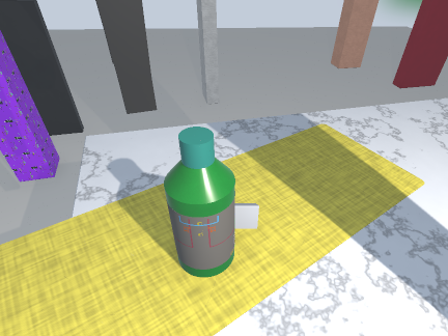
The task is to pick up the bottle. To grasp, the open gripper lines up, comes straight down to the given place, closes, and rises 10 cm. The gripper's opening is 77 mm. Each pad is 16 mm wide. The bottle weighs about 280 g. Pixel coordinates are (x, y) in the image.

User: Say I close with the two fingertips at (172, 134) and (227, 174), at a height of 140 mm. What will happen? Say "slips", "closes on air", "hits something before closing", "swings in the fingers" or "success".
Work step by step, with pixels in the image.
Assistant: Way in: clear.
The fingers overlap it by 17 mm from their tips.
Width at the pads: 27 mm
Once gripped, the pads press on it head-on.
Weight: about 280 g
Center of mass: (203, 214), 1 mm horizontally from the middle of where it's gripped
The pads can hold that.
Answer: success
